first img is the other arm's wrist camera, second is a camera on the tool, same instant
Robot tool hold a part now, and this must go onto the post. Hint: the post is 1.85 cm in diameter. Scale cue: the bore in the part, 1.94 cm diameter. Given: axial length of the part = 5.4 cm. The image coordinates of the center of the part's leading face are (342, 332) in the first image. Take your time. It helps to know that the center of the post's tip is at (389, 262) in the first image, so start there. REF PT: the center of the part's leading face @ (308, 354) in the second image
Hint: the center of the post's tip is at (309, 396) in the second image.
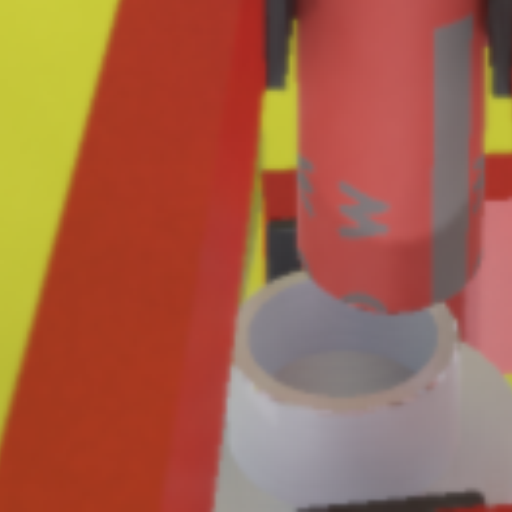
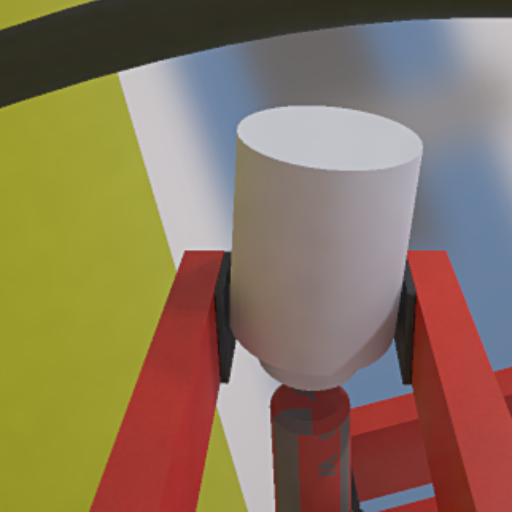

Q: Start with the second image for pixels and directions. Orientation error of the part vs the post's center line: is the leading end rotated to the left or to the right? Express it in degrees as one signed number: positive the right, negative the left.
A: -6
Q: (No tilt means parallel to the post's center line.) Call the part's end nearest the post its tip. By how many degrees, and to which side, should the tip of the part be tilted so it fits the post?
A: 6° to the right
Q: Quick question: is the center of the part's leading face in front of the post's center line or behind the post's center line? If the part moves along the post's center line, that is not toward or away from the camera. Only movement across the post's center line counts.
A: Behind
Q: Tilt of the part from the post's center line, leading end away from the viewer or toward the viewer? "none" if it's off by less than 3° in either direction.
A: none
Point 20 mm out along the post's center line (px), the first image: (388, 431)
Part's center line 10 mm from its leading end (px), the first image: (343, 423)
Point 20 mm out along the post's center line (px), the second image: (307, 322)
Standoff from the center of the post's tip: 7.9 mm
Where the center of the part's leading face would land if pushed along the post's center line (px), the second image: (308, 381)
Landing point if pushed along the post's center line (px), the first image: (342, 264)
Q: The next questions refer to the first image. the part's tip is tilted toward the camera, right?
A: no
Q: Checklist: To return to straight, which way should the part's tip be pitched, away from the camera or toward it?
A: The tip should be pitched 6° toward the camera.
